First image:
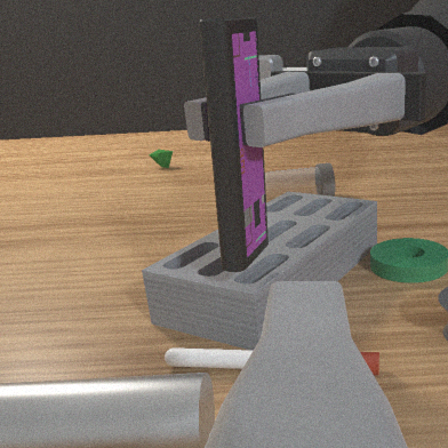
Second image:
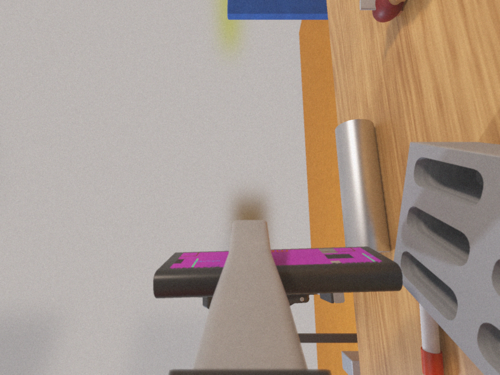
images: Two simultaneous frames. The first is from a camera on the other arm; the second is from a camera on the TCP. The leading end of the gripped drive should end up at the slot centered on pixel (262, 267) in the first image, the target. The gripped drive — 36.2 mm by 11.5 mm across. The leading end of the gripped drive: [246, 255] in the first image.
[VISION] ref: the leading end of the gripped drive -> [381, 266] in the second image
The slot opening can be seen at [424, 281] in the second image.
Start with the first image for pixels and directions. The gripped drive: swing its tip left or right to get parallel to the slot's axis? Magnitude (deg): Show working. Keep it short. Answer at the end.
Tip at [246, 255]
50 mm back along its center line: [238, 146]
If it were straight, that would be at [235, 145]
The difference has a component of 3.4 px right
At about 2.4 px/mm, that's 3.4 / 2.4 = 1.4 mm
Its rear end leans asin(1.4 / 50) = 2° that way, so its tip points left
So: 2 deg right
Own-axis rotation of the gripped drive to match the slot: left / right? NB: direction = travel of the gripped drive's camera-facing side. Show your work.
Across its tip, its midline runs from [234, 254] to [258, 257]
Matched to the slot, that would run from [235, 253] to [256, 258]
So it's rolled about 13° right
So: left
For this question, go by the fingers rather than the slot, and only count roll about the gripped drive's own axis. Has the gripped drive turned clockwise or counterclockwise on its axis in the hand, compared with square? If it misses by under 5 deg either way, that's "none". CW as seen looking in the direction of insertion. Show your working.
Across its tip, its midline runs from [234, 254] to [258, 257]
Square in the fingers, that would run from [236, 253] to [255, 258]
So it's rolled about 20° counterclockwise
So: counterclockwise
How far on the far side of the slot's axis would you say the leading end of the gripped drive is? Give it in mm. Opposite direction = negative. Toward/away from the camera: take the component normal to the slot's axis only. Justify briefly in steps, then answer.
The first image: tip at [246, 255], slot at [262, 267]
The second image: tip at [381, 266], slot at [424, 281]
Let g be the gap along the axis, d the offset away from the first image's camera, and s the offset to the right in the first image
s ≈ -7.1 mm
In the first image it looks 6.1 mm out along the axis: 0.92 g + 0.4 d + 0.01 s = 6.1
In the second image it looks 15.8 mm out along the axis: 0.86 g - 0.51 d - 0.02 s = 15.8
Solving: g = 11.6 mm, d = -11.2 mm
So: -11.2
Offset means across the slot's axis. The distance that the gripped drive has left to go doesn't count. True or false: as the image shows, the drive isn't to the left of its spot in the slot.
False
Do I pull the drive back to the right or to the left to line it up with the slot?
right
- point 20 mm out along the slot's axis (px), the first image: [259, 228]
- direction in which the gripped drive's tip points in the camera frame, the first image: [0.02, 0.91, 0.42]
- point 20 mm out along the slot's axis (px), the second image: [376, 281]
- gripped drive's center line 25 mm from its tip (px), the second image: [327, 267]
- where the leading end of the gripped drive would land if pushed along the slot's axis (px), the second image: [407, 266]
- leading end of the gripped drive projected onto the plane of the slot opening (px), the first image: [248, 278]
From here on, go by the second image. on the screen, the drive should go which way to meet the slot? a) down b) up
a
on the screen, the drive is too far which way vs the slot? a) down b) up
b
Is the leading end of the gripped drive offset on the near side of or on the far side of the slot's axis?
far side
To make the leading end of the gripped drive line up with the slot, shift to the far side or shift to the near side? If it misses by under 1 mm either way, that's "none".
near side
